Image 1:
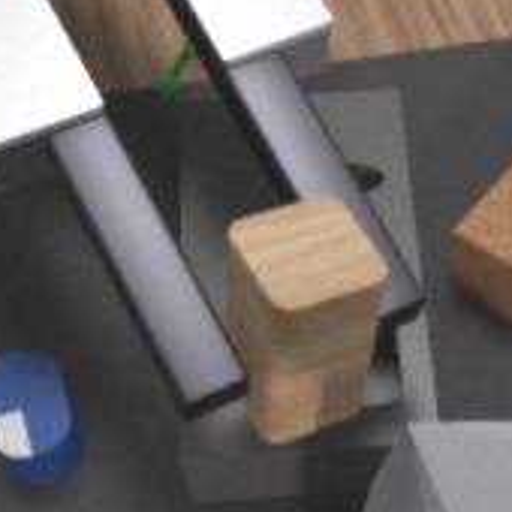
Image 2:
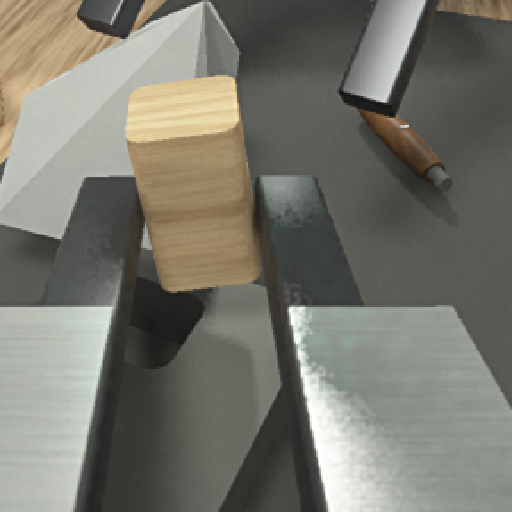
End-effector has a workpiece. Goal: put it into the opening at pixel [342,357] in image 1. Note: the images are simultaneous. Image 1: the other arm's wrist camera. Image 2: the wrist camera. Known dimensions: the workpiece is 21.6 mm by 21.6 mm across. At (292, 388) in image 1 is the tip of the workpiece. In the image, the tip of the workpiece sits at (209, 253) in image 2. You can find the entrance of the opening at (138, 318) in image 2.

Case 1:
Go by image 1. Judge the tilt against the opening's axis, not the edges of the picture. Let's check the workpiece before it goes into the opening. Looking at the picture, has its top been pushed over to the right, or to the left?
Right
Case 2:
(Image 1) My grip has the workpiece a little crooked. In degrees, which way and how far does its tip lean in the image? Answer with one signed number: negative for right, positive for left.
9°
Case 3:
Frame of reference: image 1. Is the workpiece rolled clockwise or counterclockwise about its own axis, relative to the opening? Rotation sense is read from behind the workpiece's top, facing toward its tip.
Counterclockwise
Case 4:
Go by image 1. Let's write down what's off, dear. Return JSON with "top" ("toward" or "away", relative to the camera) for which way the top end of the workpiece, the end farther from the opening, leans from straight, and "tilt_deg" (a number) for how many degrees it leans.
{"top": "away", "tilt_deg": 5}
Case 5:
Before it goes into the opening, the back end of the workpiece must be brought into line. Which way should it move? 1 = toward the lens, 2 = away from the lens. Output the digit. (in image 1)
1
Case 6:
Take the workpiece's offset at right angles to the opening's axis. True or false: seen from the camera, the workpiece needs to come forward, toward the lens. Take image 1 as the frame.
False
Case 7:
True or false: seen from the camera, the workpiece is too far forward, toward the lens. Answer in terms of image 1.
True
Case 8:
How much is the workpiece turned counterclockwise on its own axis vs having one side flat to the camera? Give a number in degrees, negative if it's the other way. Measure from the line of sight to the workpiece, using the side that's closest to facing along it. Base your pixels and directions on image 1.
33
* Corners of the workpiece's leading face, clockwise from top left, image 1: (218, 365), (315, 332), (367, 410), (268, 448)
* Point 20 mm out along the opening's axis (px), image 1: (338, 299)
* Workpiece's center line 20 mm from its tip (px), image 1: (300, 319)
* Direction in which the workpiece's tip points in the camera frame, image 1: [-0.14, 0.55, 0.82]
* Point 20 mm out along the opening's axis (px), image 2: (137, 245)
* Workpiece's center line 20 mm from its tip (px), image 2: (195, 179)
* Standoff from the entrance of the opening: 11.4 mm
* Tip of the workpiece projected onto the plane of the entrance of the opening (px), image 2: (208, 293)
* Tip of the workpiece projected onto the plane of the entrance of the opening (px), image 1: (297, 418)
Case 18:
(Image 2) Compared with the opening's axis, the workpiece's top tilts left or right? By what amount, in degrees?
10 deg left
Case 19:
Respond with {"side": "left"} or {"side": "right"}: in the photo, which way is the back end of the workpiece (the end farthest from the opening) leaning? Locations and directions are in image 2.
{"side": "left"}
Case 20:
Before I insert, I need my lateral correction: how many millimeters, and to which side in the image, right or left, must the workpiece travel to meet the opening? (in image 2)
15.3 mm, left
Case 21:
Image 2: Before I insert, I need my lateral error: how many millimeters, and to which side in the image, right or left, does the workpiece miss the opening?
15.3 mm, right
